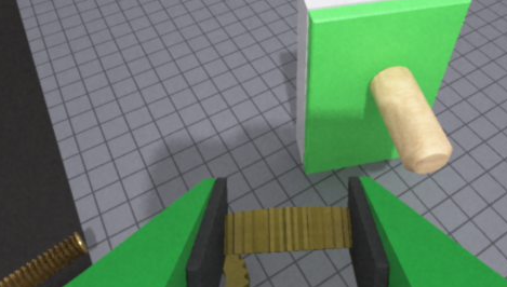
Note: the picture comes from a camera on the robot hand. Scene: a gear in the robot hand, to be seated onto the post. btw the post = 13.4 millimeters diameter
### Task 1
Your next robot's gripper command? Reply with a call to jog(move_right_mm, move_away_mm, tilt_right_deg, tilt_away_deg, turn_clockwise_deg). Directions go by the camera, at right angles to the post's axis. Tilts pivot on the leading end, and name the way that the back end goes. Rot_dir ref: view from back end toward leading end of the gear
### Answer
jog(37.3, 12.9, 13, -18, 0)
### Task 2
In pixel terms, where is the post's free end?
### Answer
(430, 163)
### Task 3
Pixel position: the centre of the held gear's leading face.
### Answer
(287, 213)
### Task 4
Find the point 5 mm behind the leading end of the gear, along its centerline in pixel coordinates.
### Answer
(288, 236)
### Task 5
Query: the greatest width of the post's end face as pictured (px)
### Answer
37
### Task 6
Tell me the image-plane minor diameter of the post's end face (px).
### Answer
16
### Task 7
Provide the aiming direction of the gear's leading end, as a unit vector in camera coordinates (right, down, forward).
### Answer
[-0.05, -0.92, 0.39]
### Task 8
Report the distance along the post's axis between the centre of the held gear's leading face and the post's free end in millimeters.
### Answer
6.6 mm
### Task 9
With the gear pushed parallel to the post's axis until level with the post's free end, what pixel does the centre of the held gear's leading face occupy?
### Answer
(281, 187)
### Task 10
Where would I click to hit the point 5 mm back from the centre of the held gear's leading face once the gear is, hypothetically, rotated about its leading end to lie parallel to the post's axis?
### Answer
(291, 233)
